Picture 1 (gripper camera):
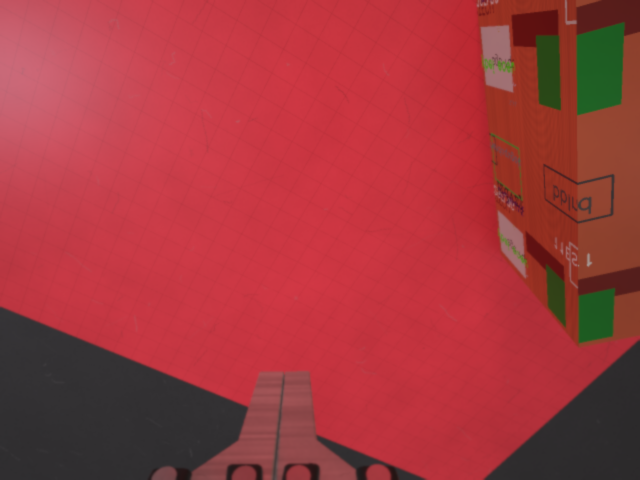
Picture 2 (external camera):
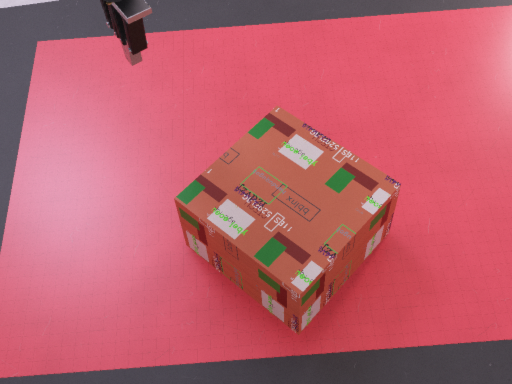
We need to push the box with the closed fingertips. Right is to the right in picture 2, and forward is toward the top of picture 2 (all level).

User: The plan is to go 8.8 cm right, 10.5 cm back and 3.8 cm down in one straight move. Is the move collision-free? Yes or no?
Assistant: Yes
